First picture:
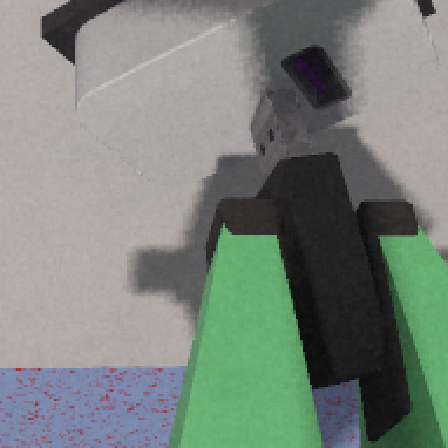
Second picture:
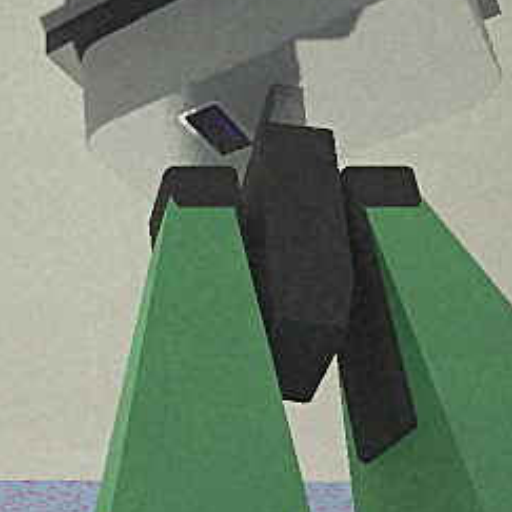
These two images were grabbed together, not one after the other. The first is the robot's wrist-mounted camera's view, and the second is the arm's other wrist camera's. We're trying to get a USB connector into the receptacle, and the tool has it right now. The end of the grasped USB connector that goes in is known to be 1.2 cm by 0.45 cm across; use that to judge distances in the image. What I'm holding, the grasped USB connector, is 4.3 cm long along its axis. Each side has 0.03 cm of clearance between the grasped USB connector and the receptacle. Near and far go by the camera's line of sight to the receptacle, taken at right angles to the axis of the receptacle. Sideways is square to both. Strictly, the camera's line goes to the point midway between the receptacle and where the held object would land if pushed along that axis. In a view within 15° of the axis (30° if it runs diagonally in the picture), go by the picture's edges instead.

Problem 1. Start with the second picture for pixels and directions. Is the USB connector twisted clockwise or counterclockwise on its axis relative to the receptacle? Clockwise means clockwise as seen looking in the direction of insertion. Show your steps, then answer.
Across its tip, its midline runs from [259, 116] to [291, 119]
Matched to the receptacle, that would run from [261, 124] to [290, 111]
So it's rolled about 39° clockwise
So: Clockwise
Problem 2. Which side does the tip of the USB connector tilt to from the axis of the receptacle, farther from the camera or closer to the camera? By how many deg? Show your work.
If it were straight, the USB connector would be seen about 54° from end-on
It's seen about 39° from end-on
Its tail end leans 54 - 39 = 15° closer to the camera, so its tip points farther from the camera
So: Farther, 15 deg
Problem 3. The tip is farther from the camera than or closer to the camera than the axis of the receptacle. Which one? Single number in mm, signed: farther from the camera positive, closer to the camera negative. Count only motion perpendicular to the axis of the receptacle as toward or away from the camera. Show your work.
The second picture: tip at [275, 117], receptacle at [219, 130]
The first picture: tip at [270, 108], receptacle at [317, 78]
Let g be the gap along the axis, d the offset away from the second picture's camera, and s the offset to the right in the second picture
s ≈ 8.2 mm
In the second picture it looks -0.4 mm out along the axis: 0.81 g + 0.58 d - 0.02 s = -0.4
In the first picture it looks 2.7 mm out along the axis: 0.76 g - 0.65 d - 0.06 s = 2.7
Solving: g = 1.8 mm, d = -2.9 mm
So: -2.9
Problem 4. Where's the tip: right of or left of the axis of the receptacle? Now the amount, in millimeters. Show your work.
Tip at [275, 117], receptacle at [219, 130]
Gap along the axis ≈ 1.7 mm
Pushed straight in, it lands at [274, 108]
Its miss has a component of 58.0 px right
Scale that way ≈ 7.1 px/mm
Offset = 58.0 / 7.1 = 8.2 mm
So: Right, 8.2 mm
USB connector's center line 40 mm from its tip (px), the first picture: [337, 359]
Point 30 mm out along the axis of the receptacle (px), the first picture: [357, 246]
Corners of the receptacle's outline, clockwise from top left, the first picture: [285, 61], [316, 48], [347, 94], [319, 106]
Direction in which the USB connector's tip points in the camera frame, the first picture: [-0.17, -0.94, 0.29]
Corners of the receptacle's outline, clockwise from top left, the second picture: [183, 117], [215, 103], [253, 144], [222, 156]
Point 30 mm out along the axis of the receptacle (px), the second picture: [247, 312]
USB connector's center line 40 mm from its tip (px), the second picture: [292, 341]
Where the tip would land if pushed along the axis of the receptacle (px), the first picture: [269, 100]
